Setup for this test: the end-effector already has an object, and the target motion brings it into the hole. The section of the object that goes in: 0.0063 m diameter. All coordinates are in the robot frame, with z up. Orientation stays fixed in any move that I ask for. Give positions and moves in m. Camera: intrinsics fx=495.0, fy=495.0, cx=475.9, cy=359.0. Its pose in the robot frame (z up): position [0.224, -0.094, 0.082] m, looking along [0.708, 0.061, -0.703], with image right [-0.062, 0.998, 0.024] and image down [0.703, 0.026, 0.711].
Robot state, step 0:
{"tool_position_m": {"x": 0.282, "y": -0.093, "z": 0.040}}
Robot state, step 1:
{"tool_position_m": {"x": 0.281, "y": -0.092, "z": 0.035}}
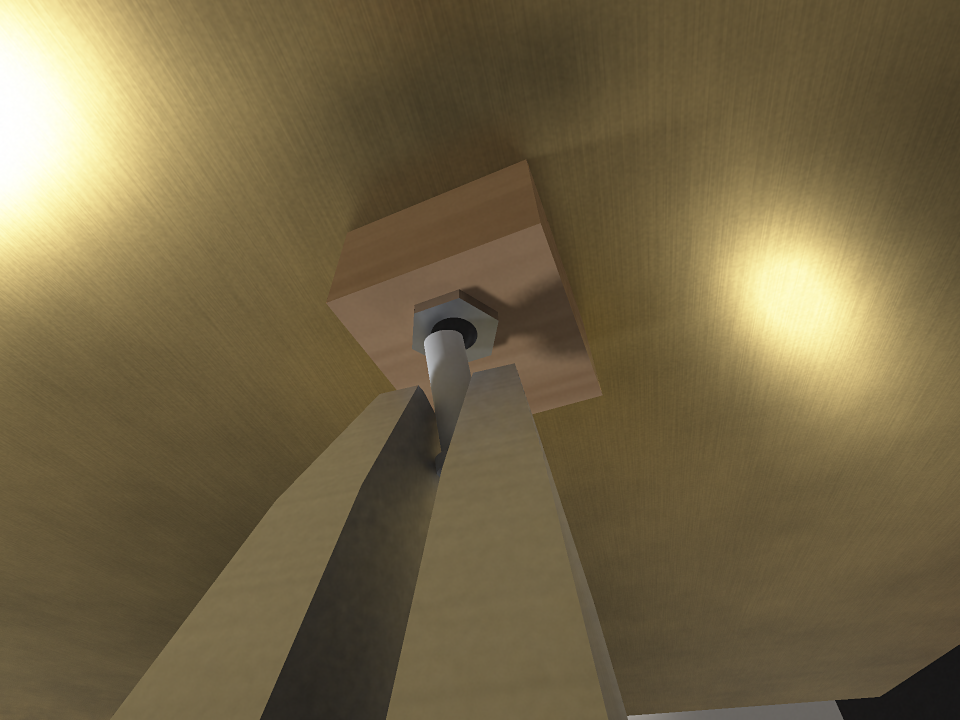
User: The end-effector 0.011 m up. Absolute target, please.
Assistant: {"x": 0.281, "y": -0.092, "z": 0.046}
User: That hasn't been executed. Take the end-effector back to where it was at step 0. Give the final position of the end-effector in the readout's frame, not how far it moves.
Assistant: {"x": 0.282, "y": -0.093, "z": 0.040}
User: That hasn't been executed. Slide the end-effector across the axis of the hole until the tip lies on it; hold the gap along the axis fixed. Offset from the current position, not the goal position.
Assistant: {"x": 0.000, "y": 0.002, "z": 0.000}
